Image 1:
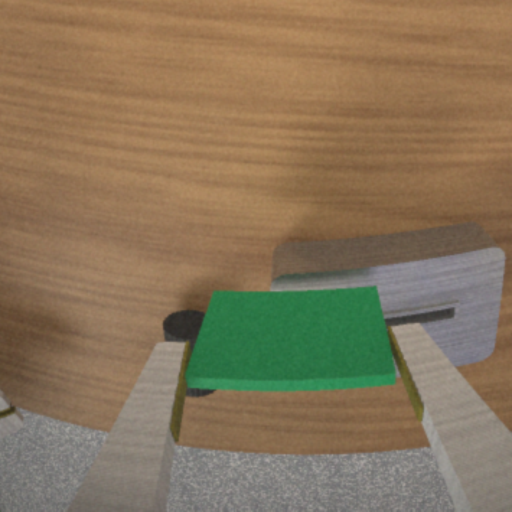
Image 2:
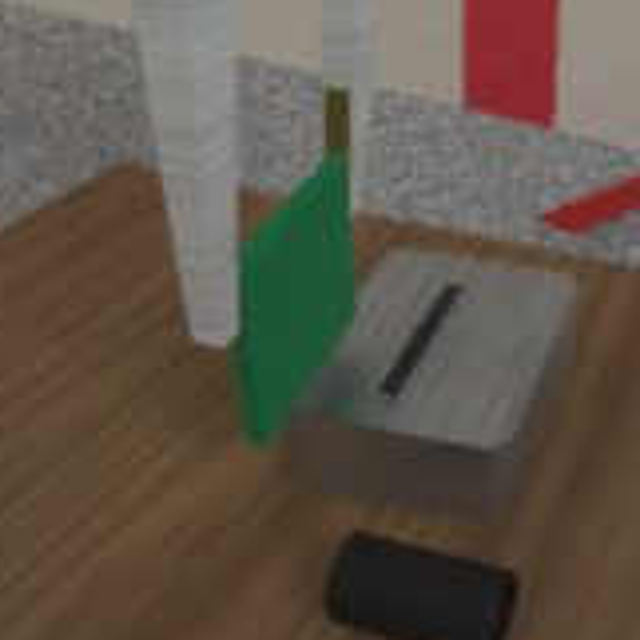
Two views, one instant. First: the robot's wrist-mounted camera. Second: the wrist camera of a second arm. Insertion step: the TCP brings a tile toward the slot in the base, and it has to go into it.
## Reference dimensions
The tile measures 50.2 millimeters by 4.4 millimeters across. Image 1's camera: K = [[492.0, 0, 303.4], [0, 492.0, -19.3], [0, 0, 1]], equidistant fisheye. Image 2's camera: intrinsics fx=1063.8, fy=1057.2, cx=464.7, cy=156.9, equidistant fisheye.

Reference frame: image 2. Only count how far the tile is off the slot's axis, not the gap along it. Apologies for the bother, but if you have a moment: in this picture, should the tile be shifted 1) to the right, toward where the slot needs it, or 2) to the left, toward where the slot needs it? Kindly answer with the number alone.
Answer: 1
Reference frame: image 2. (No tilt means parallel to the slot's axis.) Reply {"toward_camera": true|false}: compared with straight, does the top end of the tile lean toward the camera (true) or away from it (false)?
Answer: {"toward_camera": true}
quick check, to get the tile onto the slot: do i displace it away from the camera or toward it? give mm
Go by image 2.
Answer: away from the camera, 18.5 mm
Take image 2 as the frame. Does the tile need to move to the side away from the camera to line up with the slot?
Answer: Yes
